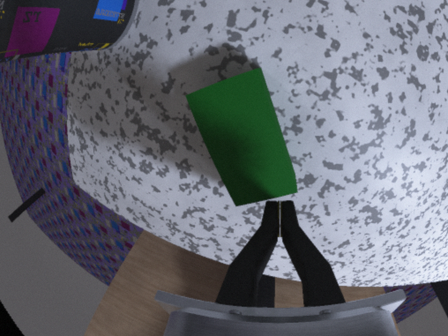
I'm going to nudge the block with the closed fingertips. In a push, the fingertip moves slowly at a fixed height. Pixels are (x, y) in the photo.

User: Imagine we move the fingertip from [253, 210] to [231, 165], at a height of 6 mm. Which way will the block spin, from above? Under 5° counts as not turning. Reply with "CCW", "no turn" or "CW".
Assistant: CW

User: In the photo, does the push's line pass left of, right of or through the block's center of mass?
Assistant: Left of it

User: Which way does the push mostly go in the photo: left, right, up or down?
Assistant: up
